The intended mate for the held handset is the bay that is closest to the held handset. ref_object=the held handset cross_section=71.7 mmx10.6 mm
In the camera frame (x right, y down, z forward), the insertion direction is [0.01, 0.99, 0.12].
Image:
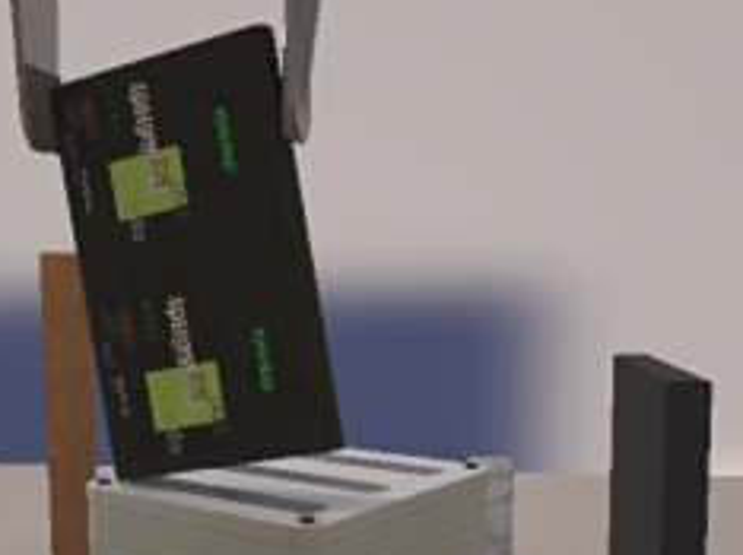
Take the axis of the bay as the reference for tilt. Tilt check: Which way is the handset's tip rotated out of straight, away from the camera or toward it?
The tip is rotated 6° toward the camera.
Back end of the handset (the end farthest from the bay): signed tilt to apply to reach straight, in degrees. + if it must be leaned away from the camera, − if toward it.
-6°
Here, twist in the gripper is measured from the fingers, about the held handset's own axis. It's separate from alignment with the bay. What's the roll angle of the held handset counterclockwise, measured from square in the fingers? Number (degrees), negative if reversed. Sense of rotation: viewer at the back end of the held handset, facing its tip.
-8
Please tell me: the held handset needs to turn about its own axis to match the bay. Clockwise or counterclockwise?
Clockwise
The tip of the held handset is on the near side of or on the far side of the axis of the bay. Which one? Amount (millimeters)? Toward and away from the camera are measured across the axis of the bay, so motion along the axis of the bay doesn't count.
Unclear from this view: probably between 1 mm to the far side and 19 mm to the far side. A closer look or another angle would help.
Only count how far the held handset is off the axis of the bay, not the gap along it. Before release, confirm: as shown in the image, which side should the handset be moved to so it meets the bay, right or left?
Left
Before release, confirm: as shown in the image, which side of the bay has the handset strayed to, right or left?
Right
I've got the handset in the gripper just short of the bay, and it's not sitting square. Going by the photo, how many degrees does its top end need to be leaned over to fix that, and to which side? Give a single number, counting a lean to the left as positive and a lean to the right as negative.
-9°
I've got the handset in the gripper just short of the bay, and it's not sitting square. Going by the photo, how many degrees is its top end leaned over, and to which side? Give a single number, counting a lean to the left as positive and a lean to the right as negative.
9°
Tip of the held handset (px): [226, 465]
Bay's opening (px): [221, 492]
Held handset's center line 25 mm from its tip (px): [212, 380]
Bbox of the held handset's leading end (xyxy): [116, 447, 343, 481]
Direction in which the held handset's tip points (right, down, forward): [0.17, 0.99, 0.02]
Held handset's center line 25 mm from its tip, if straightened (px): [225, 379]
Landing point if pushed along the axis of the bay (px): [227, 489]
